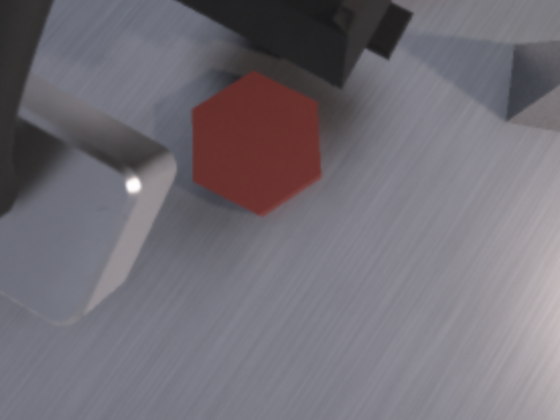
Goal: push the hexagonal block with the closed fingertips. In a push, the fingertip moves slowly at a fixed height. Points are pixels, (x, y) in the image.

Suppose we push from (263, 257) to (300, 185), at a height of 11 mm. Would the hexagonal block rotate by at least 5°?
Yes
